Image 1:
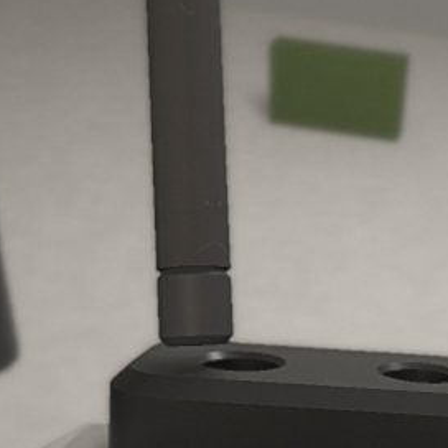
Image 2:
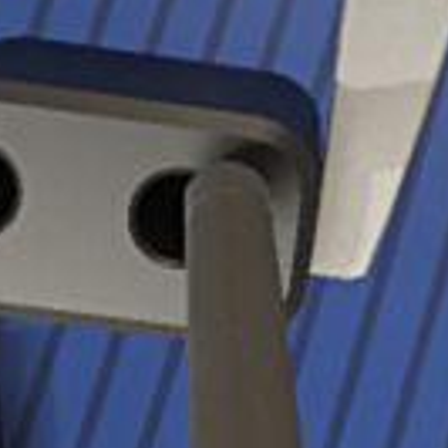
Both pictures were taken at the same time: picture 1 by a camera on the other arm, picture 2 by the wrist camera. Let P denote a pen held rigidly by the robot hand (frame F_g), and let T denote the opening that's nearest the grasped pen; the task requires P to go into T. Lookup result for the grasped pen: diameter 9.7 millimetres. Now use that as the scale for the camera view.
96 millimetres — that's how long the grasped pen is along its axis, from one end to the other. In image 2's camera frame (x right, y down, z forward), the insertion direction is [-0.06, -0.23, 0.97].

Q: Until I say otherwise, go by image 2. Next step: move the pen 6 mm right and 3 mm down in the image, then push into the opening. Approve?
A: Not yet. That move goes the wrong way. Tilt the pen's tail end 5° left and 13° up in the image, pivoting on its leading end. Shift the pen 6 mm left and 3 mm down in the image. Then push it straight in.
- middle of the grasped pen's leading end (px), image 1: x=196, y=344
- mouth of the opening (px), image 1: x=241, y=360
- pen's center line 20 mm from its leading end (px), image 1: x=190, y=190
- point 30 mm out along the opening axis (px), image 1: x=250, y=131
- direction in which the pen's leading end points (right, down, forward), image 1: [0.05, 1.00, -0.04]
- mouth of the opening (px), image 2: x=180, y=218
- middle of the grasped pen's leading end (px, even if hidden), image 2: x=227, y=197
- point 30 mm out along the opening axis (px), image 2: x=154, y=274
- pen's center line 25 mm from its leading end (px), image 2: x=234, y=295
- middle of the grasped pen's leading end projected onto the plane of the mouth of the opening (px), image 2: x=228, y=193
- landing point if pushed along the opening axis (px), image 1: x=196, y=364
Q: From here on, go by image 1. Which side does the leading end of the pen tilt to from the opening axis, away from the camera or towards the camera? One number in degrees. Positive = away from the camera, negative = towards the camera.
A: -13
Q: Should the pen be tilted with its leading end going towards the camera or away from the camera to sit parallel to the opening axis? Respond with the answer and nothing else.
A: away
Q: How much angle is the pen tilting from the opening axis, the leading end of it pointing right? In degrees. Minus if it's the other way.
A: 4
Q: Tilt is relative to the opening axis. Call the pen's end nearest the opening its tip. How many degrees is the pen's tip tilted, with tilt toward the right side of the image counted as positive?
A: 4°
